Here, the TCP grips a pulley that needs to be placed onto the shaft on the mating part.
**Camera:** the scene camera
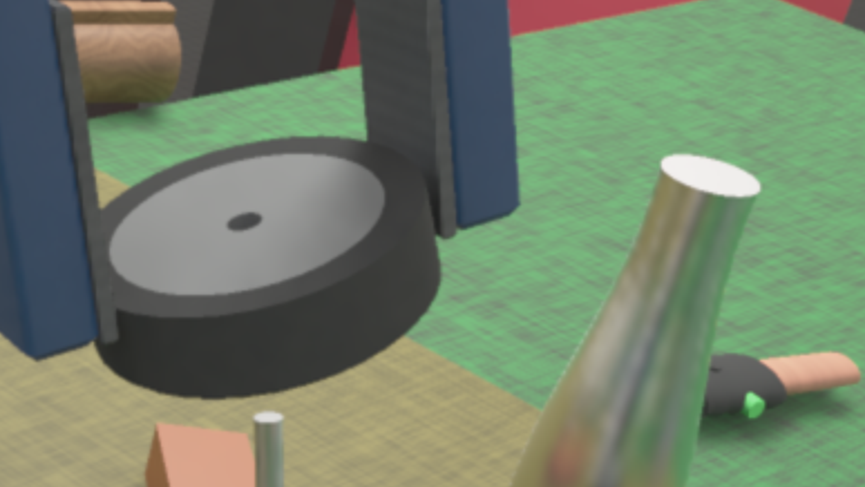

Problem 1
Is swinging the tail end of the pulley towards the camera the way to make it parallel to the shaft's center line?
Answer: no

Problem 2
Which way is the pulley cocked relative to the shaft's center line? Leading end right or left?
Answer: right

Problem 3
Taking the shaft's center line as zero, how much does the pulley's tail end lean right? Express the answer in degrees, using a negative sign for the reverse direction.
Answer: -10.6
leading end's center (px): (264, 304)
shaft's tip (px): (268, 417)
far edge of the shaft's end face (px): (268, 412)
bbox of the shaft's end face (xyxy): [253, 412, 282, 422]
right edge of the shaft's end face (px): (282, 417)
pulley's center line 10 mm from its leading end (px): (248, 238)
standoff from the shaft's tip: 16.7 mm
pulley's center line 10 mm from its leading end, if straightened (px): (263, 230)
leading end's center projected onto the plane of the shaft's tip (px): (266, 425)
